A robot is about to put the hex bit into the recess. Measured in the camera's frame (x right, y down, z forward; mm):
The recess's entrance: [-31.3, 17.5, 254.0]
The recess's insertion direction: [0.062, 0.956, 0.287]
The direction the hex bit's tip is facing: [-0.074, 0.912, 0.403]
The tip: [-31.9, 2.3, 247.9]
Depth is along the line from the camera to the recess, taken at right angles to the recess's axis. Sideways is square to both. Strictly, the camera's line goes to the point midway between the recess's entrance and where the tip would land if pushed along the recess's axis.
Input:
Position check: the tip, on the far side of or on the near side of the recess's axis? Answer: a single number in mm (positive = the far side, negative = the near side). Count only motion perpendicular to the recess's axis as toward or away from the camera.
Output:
-1.6
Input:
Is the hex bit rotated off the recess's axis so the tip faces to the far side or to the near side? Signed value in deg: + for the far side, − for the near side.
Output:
8
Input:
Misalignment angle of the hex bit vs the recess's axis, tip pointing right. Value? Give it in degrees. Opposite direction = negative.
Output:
-7
